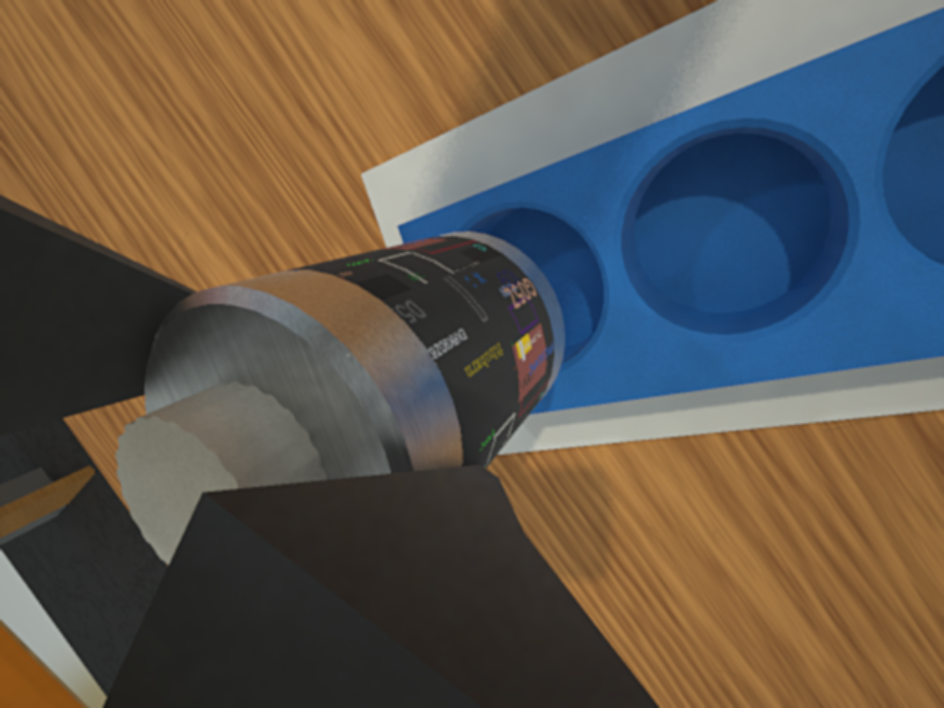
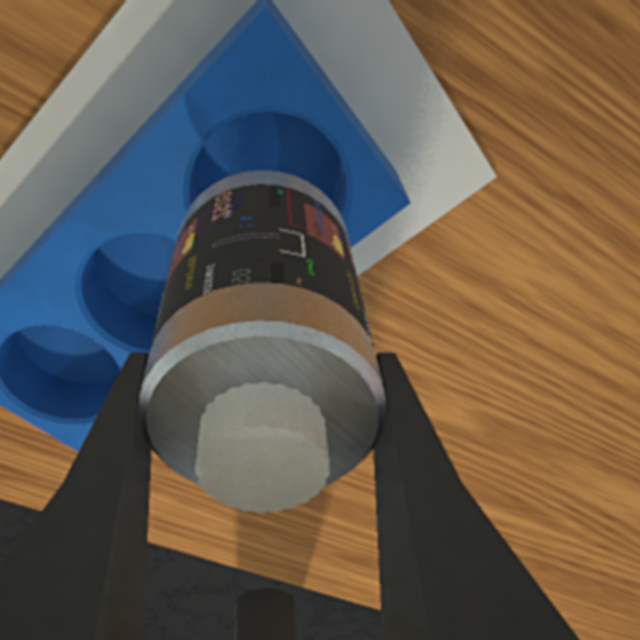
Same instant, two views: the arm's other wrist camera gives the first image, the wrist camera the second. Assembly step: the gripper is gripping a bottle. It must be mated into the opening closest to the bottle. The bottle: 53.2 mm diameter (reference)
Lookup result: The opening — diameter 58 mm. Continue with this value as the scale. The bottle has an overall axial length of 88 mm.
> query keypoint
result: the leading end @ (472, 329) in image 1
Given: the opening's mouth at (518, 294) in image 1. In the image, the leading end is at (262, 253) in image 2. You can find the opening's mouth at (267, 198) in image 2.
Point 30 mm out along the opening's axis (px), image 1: (483, 316)
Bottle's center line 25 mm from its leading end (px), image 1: (427, 357)
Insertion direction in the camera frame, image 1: [0.42, -0.31, 0.85]
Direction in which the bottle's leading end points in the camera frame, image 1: [0.42, -0.31, 0.85]
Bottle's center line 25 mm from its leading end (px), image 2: (262, 297)
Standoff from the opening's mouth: 41.2 mm
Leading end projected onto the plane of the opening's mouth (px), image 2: (262, 198)
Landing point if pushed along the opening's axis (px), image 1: (523, 297)
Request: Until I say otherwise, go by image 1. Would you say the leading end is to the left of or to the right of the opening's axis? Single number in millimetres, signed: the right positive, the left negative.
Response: 1.8
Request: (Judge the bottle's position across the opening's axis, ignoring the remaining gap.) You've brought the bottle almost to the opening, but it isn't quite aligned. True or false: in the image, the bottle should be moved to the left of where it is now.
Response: True
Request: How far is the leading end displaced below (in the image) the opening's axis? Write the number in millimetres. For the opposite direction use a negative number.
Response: 0.7
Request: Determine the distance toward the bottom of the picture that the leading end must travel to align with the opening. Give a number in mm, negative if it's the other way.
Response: -0.7
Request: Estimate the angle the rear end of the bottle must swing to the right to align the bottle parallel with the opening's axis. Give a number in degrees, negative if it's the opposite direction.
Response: -0.1
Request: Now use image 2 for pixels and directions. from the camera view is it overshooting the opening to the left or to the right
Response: to the left
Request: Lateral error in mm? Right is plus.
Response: -1.9 mm
